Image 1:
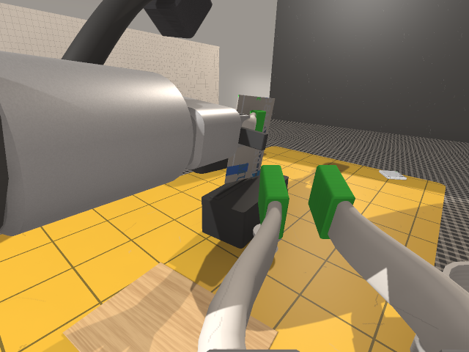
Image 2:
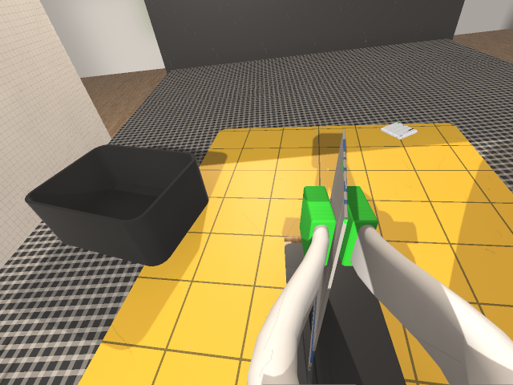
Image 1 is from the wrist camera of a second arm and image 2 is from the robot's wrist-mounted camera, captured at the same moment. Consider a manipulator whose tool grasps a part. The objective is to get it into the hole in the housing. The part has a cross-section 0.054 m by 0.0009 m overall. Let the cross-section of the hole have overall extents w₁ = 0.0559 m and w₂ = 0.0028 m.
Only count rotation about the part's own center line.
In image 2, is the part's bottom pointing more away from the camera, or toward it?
away
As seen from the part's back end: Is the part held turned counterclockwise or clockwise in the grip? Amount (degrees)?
13.2 degrees clockwise
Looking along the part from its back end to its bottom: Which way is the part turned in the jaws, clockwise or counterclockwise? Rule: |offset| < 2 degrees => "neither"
clockwise
